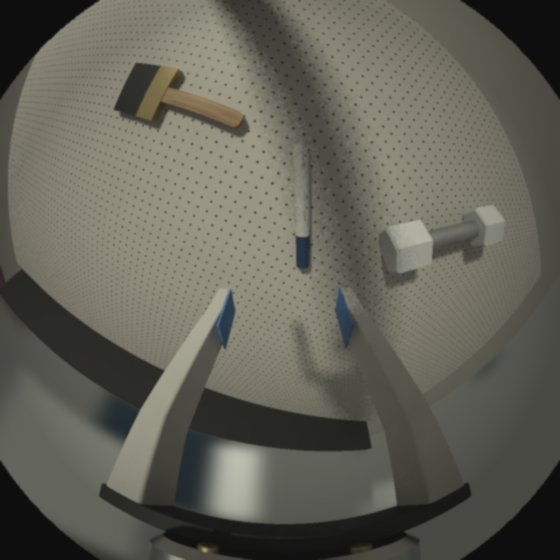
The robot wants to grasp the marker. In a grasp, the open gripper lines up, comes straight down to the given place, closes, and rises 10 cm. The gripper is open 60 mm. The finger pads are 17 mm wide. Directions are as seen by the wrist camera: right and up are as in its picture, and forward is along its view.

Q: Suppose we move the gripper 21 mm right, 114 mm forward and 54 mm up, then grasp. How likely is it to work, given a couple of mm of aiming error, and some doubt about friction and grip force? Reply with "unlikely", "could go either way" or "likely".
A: could go either way

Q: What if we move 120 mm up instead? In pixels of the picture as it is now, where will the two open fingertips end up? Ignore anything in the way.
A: (242, 127) and (326, 126)

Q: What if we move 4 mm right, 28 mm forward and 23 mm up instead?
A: (248, 264) and (331, 263)

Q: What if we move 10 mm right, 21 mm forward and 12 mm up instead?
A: (255, 279) and (342, 278)

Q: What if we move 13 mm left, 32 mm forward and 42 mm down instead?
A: (228, 350) and (306, 351)
